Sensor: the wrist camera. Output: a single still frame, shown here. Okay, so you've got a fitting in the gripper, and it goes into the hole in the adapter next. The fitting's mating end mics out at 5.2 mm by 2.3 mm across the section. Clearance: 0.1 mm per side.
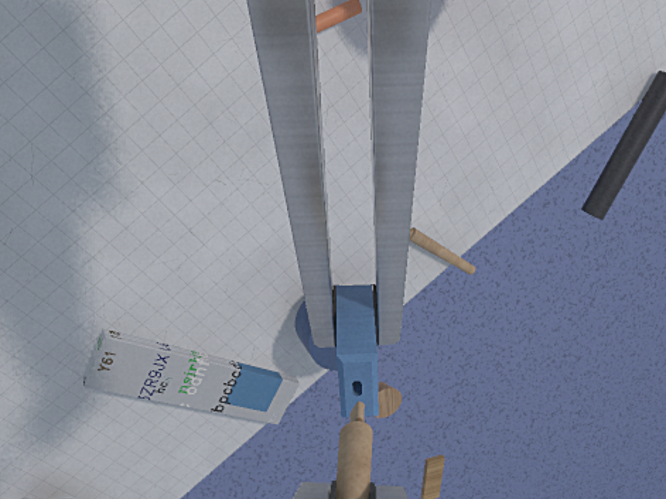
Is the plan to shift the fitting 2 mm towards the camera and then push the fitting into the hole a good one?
No. That move goes the wrong way. Swing the fitting's back end 3° right, pivoting on its tip. Turn it 29° counterclockwise, as seen from its back end. Shift the fitting 2 mm away from the camera. Then guide it straight in.
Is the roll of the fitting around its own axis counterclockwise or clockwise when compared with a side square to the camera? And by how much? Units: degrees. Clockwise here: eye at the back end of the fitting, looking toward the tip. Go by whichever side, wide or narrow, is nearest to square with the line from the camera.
clockwise, 24°
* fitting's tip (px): [357, 408]
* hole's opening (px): [357, 388]
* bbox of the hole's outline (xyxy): [352, 380, 362, 396]
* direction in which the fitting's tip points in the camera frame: [0.00, -0.61, 0.79]
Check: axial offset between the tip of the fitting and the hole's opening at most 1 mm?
no
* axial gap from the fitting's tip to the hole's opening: 11 mm
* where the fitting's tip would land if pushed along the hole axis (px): [356, 383]
